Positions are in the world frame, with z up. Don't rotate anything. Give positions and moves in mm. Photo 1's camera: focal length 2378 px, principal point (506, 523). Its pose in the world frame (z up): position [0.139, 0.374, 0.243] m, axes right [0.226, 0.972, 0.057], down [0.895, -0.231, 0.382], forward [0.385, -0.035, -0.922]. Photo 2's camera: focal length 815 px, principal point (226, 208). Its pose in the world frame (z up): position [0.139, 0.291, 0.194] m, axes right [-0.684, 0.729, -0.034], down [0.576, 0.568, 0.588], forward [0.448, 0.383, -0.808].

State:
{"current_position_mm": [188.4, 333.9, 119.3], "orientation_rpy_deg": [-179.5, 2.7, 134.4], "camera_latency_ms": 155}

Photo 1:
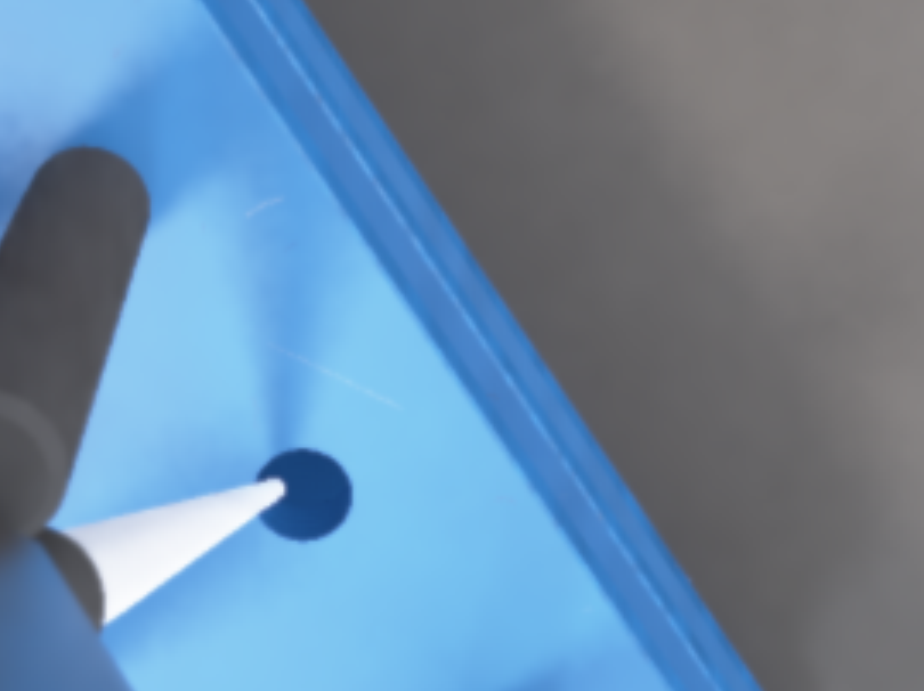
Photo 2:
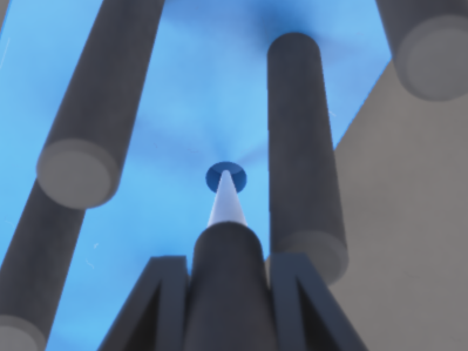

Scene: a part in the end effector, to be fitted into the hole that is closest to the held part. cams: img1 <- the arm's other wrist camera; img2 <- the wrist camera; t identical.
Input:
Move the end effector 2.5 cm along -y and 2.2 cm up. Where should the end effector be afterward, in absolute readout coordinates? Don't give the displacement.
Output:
[188.4, 308.9, 141.3]

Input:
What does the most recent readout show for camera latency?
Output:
155 ms

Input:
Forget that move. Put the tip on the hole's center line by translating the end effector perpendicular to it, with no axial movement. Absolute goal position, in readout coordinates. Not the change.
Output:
[190.4, 335.7, 119.3]
